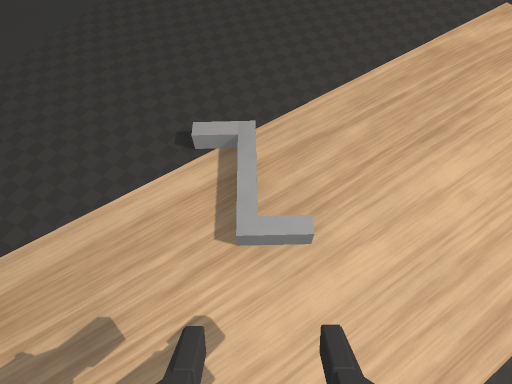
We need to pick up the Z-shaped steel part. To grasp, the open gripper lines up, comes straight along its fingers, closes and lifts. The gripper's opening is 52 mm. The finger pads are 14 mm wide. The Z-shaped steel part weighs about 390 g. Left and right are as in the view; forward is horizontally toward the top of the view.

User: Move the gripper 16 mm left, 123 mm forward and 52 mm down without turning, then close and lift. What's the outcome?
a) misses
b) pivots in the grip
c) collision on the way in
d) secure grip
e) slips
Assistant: d

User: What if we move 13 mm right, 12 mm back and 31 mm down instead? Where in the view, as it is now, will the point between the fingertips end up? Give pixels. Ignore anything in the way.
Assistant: (287, 372)

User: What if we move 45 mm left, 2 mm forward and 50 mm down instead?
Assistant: (185, 347)

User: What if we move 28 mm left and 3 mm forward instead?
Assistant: (202, 331)
